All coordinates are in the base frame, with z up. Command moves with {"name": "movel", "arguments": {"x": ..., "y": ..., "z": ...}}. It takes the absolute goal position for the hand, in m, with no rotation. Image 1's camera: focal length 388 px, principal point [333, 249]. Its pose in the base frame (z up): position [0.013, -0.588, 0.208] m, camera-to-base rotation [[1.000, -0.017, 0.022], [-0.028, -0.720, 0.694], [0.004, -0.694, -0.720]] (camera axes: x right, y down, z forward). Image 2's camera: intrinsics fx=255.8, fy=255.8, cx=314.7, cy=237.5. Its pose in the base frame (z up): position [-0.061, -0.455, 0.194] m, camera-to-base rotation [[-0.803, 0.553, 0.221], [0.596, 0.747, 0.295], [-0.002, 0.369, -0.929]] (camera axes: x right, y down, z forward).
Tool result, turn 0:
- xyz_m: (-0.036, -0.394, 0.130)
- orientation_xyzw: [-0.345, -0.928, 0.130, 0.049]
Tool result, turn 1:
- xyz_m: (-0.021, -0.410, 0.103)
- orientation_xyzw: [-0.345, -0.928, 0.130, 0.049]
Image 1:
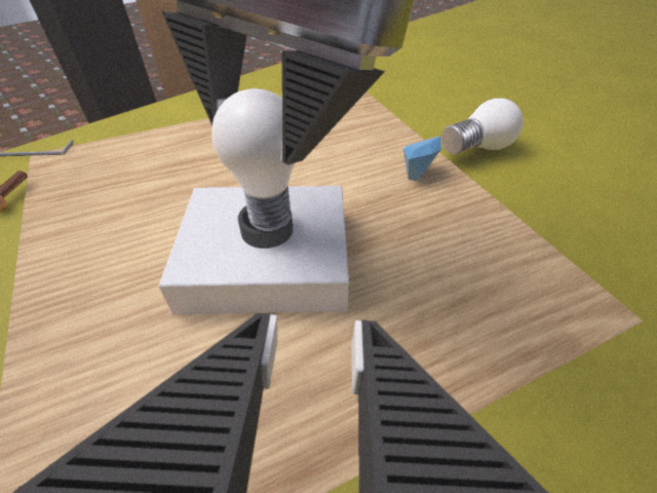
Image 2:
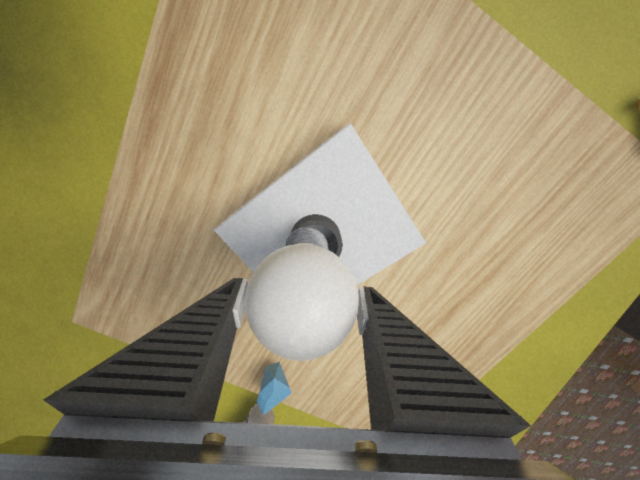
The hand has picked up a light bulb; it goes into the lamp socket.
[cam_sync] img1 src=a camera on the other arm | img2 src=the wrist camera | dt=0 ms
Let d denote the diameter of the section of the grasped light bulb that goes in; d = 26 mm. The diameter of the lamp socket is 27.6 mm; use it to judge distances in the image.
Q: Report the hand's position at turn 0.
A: (-0.036, -0.394, 0.130)
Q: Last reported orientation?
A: [-0.345, -0.928, 0.130, 0.049]
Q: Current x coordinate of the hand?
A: -0.021
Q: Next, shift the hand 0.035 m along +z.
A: {"name": "movel", "arguments": {"x": -0.021, "y": -0.410, "z": 0.138}}
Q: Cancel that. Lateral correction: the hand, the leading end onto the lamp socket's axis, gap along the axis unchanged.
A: {"name": "movel", "arguments": {"x": -0.025, "y": -0.406, "z": 0.103}}
